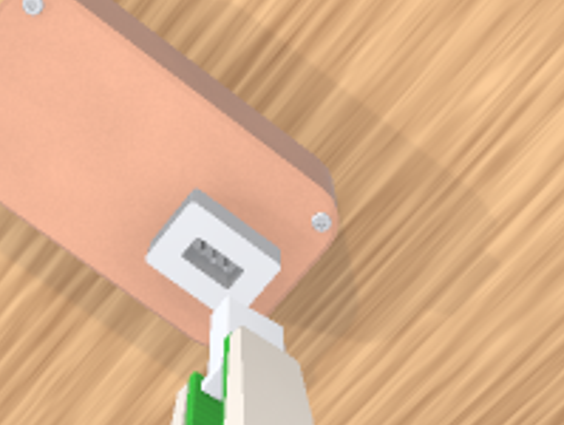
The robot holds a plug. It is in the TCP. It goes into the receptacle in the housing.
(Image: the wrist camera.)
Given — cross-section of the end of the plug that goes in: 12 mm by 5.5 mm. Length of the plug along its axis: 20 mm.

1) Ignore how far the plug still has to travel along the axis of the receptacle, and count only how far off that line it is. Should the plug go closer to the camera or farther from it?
Farther

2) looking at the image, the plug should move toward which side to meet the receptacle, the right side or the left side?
the left side

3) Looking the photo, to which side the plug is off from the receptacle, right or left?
Right
